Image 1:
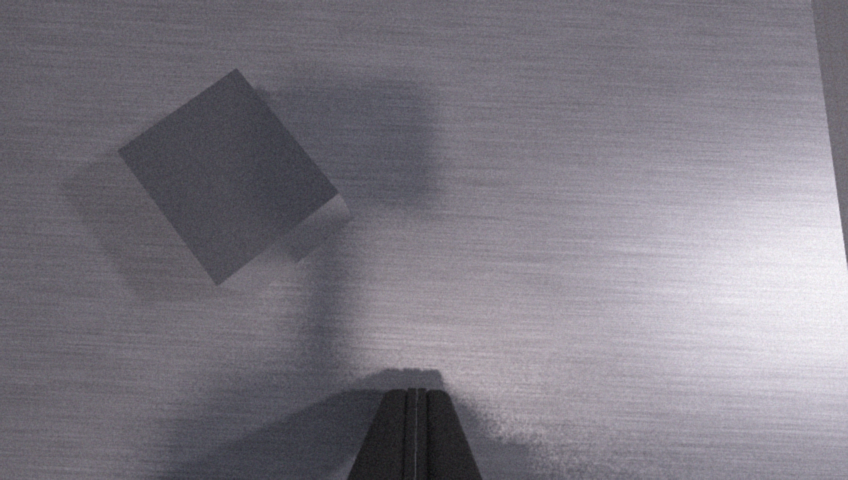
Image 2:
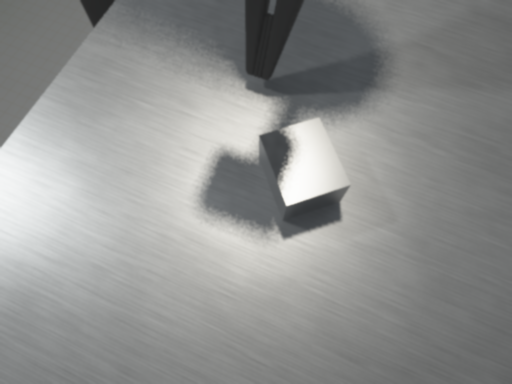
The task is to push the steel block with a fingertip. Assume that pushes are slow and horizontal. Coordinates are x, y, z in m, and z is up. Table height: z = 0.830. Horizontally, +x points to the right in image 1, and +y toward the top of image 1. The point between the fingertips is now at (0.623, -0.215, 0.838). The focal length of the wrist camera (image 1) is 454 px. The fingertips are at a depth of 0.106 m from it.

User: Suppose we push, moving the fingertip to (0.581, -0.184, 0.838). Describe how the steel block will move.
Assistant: It slides, and turns clockwise by about 15° (seen from above).

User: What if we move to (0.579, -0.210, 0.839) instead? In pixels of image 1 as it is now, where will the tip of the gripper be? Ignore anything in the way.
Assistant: (230, 376)

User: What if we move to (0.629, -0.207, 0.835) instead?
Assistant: (440, 363)

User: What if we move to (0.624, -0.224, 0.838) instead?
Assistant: (423, 439)
